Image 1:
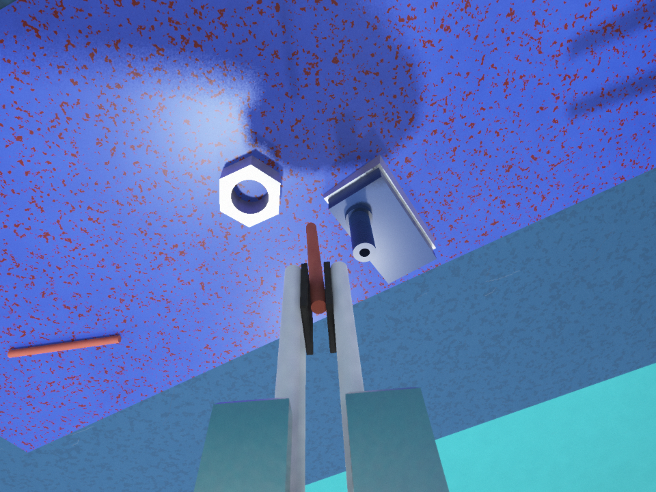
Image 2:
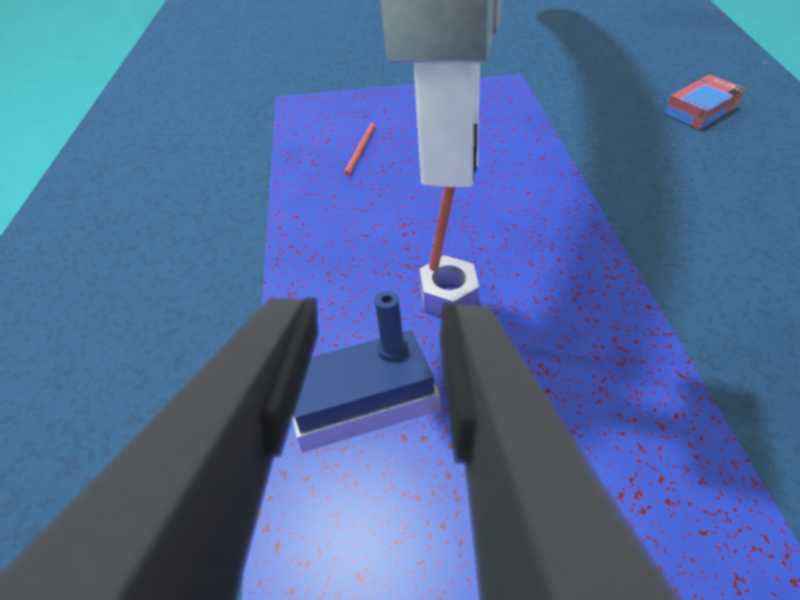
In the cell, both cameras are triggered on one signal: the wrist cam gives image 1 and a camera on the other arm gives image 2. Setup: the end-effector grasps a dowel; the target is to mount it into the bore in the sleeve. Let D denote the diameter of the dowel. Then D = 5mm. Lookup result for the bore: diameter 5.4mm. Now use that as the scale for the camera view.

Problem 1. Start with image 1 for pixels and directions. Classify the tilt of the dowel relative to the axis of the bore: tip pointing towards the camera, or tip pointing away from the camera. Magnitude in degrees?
Away, 11°

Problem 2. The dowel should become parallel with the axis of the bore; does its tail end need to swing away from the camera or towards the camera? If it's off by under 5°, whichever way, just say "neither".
Away

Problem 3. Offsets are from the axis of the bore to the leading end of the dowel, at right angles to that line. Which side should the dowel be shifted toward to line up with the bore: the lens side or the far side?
the far side

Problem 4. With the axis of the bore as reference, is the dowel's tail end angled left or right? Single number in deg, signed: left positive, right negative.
-4

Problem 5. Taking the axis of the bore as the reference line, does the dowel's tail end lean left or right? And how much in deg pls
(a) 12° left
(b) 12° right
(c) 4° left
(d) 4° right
d
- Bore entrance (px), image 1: (364, 252)
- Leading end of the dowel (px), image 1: (311, 227)
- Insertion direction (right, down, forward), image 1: [-0.03, -0.56, 0.83]
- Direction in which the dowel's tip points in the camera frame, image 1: [-0.08, -0.38, 0.92]
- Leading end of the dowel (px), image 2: (433, 267)
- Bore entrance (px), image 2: (386, 299)
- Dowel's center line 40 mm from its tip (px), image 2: (446, 203)
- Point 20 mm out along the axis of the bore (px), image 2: (382, 265)
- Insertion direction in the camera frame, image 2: [0.08, 0.75, 0.66]
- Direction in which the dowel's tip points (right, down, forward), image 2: [-0.10, 0.67, 0.74]
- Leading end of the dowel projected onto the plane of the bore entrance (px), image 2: (433, 269)
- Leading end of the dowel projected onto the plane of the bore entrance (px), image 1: (311, 226)
